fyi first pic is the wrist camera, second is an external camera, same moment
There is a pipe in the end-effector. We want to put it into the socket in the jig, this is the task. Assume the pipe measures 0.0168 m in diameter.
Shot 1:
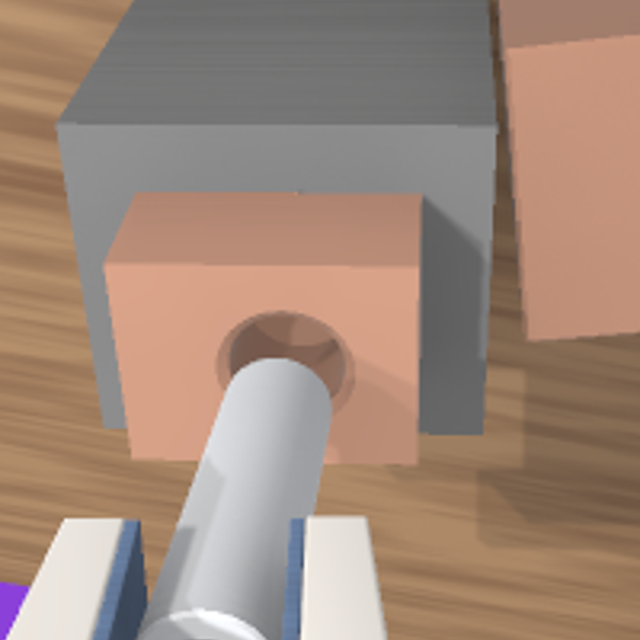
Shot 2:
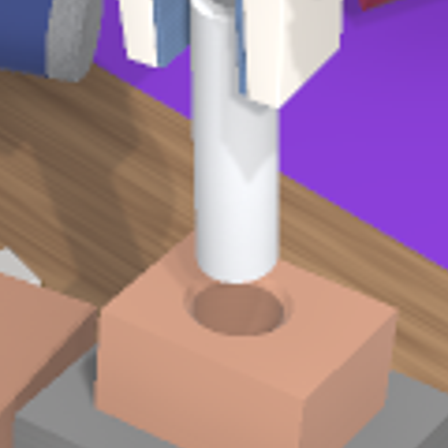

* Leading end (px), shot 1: [278, 407]
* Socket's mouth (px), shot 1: [285, 371]
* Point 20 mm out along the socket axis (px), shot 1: [272, 443]
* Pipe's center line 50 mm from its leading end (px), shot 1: [230, 584]
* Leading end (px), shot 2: [237, 254]
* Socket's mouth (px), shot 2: [238, 303]
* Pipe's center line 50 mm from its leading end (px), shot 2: [234, 66]
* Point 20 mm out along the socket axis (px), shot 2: [246, 224]
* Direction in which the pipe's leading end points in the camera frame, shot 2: [0.06, 0.67, 0.74]
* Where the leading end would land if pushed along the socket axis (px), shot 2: [232, 307]
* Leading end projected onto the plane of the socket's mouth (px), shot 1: [286, 361]
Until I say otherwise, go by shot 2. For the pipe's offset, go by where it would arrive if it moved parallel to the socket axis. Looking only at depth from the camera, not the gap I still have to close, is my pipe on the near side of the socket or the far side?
It's on the near side.
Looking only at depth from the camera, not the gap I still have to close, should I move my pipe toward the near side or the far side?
Toward the far side.
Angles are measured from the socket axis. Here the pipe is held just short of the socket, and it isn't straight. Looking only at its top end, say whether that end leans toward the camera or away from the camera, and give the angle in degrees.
Toward the camera, 8.3°
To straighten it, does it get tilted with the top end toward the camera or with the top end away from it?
Top away
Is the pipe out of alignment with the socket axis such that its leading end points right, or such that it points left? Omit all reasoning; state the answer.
Right
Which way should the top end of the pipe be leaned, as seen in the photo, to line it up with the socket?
Right
